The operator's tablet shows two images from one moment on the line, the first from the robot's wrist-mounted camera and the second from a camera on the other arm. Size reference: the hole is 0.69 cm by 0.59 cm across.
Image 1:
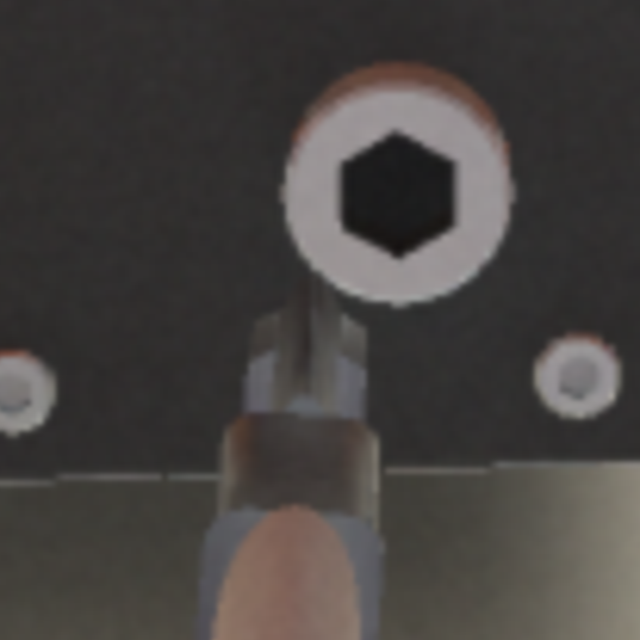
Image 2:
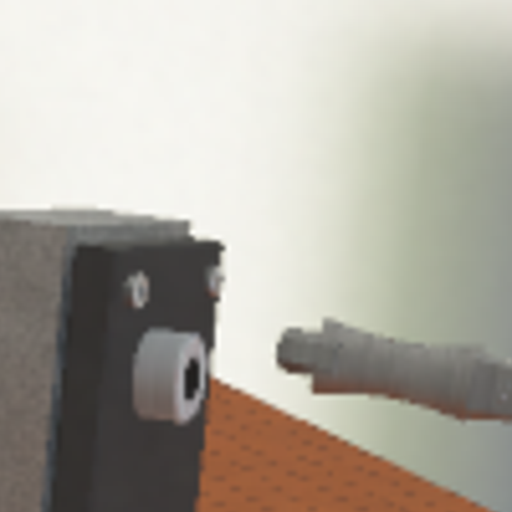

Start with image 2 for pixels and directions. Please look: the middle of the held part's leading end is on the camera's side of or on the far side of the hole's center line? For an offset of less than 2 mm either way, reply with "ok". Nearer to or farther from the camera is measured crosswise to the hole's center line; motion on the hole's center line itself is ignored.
far side

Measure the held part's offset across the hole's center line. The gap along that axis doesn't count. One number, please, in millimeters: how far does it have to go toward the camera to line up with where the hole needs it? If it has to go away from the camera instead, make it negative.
+4 mm

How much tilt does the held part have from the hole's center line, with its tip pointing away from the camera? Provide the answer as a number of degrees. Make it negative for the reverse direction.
+1.2

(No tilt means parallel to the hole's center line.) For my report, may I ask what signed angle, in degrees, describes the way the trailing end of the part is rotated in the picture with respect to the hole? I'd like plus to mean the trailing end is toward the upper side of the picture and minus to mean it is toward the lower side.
-2.5°

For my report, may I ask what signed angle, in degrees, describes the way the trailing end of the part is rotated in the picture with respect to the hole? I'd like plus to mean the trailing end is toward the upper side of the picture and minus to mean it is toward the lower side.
-2.5°

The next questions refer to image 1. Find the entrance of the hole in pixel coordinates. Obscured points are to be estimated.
[397, 195]

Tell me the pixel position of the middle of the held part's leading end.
[308, 355]

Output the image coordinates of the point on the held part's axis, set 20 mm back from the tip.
[298, 478]

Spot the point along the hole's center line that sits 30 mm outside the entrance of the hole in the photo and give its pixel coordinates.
[389, 364]

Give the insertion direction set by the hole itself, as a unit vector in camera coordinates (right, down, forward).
[-0.03, -0.13, 0.99]

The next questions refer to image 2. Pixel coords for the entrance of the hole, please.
[192, 379]

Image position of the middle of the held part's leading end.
[282, 348]

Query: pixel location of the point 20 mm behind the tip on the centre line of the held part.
[427, 375]

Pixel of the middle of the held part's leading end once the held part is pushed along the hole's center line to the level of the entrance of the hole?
[206, 337]

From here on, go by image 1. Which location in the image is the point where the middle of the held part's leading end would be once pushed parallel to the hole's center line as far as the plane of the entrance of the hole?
[317, 296]

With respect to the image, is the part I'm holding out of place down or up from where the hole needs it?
down
